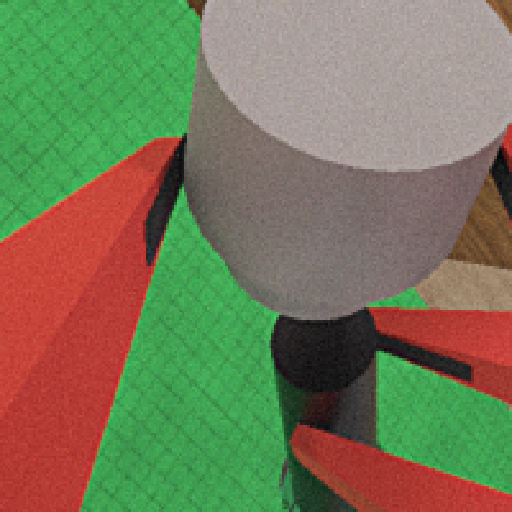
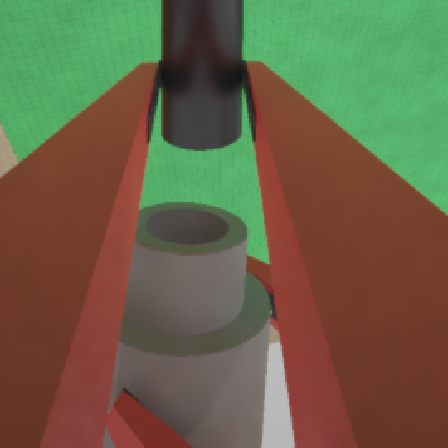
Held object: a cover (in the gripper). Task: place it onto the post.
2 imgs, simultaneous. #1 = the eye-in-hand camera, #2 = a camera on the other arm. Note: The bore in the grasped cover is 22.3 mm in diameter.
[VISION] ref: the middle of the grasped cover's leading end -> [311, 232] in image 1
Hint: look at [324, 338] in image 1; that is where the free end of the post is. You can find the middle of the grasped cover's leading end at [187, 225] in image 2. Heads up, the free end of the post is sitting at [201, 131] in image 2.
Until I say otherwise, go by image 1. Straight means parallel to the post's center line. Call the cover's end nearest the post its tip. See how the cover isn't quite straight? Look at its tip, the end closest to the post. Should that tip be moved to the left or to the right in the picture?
Right
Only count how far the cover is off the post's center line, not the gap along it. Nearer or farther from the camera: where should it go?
nearer
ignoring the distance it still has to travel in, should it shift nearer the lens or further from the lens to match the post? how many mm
nearer the lens, 4.6 mm
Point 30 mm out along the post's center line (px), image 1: [316, 245]
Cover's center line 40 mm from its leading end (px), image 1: [356, 75]
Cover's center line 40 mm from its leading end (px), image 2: [172, 390]
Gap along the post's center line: 27.1 mm
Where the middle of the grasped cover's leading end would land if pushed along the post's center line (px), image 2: [187, 126]
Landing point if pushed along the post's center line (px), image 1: [318, 316]
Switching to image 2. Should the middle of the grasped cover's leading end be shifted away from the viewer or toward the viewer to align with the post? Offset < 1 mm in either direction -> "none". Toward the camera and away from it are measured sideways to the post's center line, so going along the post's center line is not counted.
Toward
